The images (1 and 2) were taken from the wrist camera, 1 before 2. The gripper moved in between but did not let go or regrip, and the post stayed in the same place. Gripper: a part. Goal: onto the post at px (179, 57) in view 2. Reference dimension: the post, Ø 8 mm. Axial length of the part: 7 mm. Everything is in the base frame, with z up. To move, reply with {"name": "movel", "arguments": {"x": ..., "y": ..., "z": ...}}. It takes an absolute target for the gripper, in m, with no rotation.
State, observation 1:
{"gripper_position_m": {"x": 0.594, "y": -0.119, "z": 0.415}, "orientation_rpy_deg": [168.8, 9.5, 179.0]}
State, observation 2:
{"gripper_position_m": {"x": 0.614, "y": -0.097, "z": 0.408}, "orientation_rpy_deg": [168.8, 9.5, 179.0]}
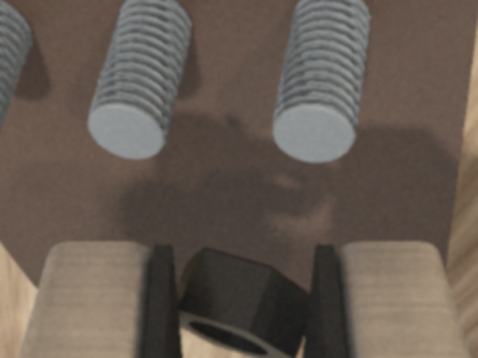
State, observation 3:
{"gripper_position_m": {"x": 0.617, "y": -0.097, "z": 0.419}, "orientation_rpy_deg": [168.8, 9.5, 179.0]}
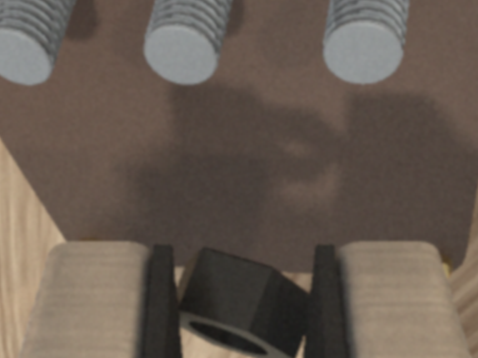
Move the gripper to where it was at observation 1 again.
{"name": "movel", "arguments": {"x": 0.594, "y": -0.119, "z": 0.415}}
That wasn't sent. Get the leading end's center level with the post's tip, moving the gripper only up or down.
{"name": "movel", "arguments": {"x": 0.617, "y": -0.097, "z": 0.400}}
